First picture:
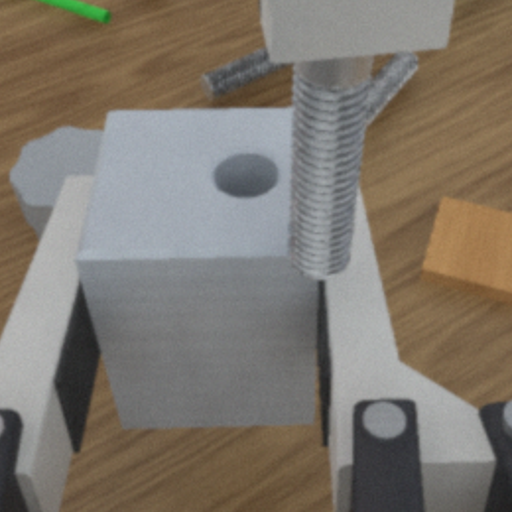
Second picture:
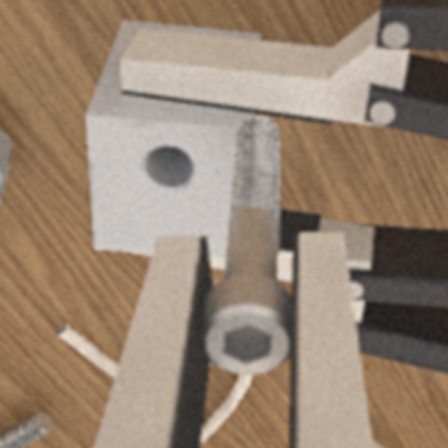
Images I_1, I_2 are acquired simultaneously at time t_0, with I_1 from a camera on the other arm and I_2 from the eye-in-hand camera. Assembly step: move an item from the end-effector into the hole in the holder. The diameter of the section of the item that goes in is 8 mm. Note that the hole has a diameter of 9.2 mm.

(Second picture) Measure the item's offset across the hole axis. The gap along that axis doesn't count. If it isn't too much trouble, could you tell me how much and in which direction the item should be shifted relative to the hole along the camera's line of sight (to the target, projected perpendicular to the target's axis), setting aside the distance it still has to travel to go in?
11 mm away from the camera
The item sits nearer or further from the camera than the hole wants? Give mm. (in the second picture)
Nearer, 11 mm.
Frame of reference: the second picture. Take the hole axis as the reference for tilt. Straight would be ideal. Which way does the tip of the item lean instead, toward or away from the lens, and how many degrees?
Away from the lens, 1.7°
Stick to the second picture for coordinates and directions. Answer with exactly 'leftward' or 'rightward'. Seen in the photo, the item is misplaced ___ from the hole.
rightward
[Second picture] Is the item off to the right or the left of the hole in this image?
The right
